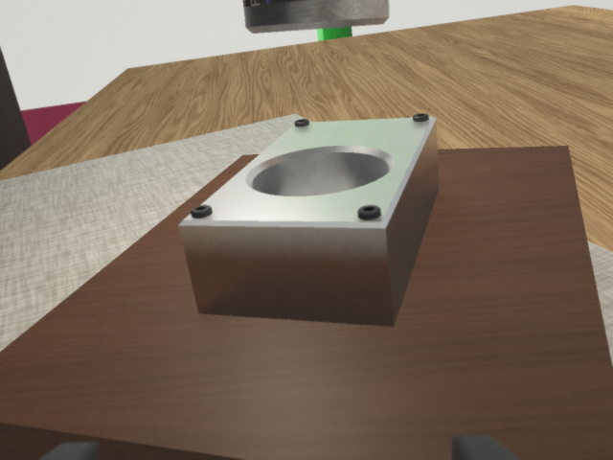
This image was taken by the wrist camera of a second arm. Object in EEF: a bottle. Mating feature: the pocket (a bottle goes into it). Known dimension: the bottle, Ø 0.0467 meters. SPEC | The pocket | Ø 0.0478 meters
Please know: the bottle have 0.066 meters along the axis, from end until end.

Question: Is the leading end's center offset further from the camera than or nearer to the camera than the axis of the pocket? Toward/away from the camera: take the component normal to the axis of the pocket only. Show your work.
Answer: Leading end at (317, 29), pocket at (319, 168)
Gap along the axis ≈ 45.4 mm
Pushed straight in, it lands at (332, 161)
Its miss has a component of 5.4 px further from the camera
Scale that way ≈ 0.89 px/mm
Offset = 5.4 / 0.89 = 6.1 mm
Final answer: Further
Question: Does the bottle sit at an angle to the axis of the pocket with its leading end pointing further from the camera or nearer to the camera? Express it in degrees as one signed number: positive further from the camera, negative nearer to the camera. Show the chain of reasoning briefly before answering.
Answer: If it were straight, the bottle would be seen about 84° from end-on
It's seen about 90° from end-on
Its tail end leans 90 - 84 = 6° further from the camera, so its leading end points nearer to the camera
Final answer: -6
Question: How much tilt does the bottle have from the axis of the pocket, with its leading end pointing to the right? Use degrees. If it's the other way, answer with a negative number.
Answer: -3
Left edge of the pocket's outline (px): (251, 176)
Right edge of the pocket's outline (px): (388, 159)
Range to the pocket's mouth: 21.4 cm
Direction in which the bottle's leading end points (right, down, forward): [0.07, 0.95, 0.30]
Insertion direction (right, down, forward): [0.13, 0.91, 0.39]
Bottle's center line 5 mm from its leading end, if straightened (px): (315, 13)
